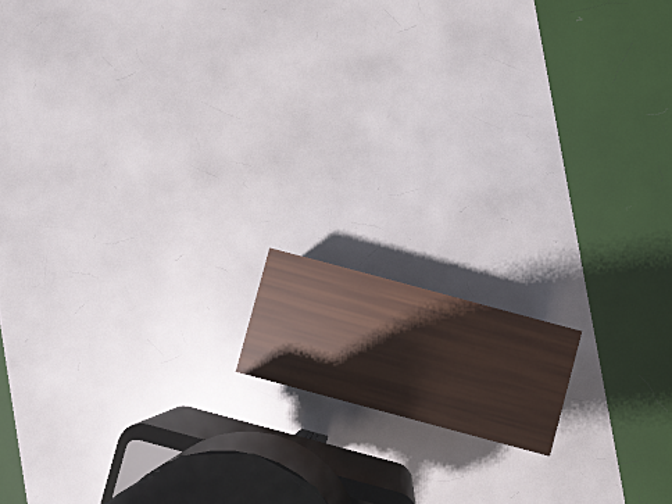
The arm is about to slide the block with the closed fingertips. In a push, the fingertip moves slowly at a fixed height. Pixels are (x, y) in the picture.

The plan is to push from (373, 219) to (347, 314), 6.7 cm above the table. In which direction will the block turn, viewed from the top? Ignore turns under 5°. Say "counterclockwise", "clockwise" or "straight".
counterclockwise
